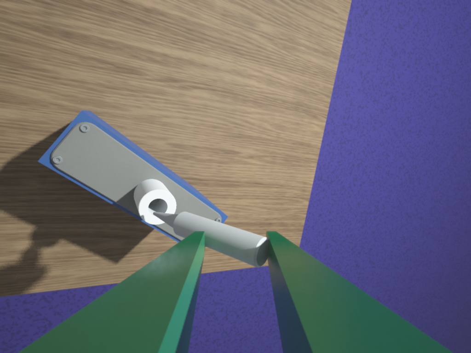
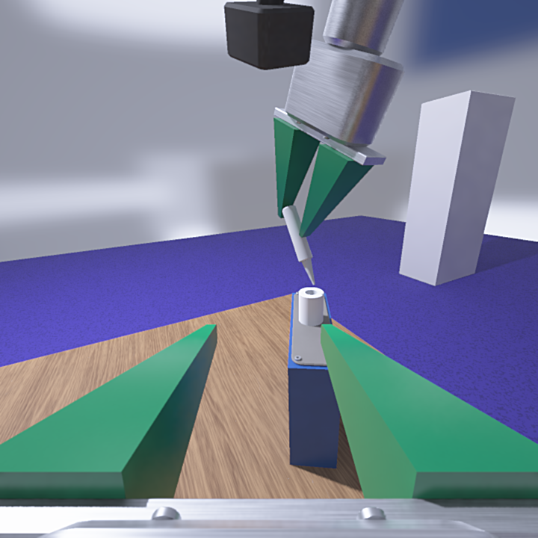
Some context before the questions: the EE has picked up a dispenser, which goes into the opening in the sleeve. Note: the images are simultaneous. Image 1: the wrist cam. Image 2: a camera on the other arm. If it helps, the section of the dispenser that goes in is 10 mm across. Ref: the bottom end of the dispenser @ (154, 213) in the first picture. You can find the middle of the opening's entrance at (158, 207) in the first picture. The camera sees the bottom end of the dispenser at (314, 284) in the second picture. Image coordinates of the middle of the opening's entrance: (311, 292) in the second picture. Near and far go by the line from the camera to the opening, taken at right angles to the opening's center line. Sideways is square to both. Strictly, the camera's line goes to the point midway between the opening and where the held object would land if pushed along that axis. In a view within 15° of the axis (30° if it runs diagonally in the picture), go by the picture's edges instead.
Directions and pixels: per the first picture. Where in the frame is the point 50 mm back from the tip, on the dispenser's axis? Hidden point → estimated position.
(212, 234)

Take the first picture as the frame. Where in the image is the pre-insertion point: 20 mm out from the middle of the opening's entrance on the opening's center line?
(163, 217)

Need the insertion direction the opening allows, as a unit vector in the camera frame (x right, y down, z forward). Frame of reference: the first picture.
[-0.44, -0.22, 0.87]

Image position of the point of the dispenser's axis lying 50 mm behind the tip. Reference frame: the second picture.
(298, 237)

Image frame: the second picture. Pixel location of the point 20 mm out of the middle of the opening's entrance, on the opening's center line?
(311, 274)

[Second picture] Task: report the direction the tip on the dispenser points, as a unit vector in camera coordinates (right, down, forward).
[0.31, 0.95, -0.06]

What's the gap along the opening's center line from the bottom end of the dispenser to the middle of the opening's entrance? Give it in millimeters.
10 mm

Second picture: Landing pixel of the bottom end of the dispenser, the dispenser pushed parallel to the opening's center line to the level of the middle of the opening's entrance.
(314, 293)

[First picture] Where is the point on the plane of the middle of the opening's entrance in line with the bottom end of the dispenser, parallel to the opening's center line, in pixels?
(151, 208)

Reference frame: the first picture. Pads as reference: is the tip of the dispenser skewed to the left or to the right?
Left

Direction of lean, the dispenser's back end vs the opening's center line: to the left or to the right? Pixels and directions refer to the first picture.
Right

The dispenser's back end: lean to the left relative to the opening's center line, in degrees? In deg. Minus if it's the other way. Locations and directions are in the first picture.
-26

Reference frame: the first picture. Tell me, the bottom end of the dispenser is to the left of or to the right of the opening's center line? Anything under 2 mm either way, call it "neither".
Left

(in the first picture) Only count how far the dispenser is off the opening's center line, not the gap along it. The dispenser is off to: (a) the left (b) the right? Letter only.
a
